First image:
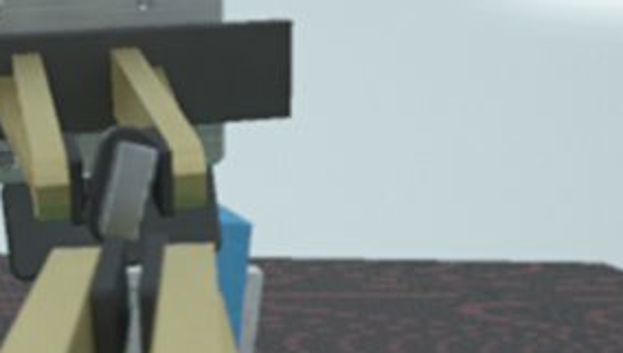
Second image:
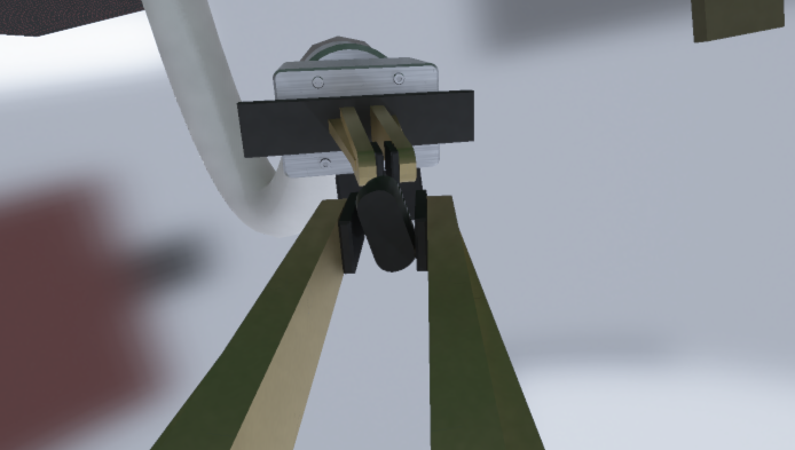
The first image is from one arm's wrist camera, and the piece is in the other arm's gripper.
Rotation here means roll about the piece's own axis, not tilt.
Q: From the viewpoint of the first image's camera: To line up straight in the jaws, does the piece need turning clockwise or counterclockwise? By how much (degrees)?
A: counterclockwise, 18 degrees
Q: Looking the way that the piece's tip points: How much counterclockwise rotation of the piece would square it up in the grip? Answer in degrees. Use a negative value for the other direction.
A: -18
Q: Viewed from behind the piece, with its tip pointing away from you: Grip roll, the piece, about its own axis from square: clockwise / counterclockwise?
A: counterclockwise
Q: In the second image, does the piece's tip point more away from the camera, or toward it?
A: away
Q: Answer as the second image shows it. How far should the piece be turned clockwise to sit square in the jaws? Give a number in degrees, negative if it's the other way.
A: 18
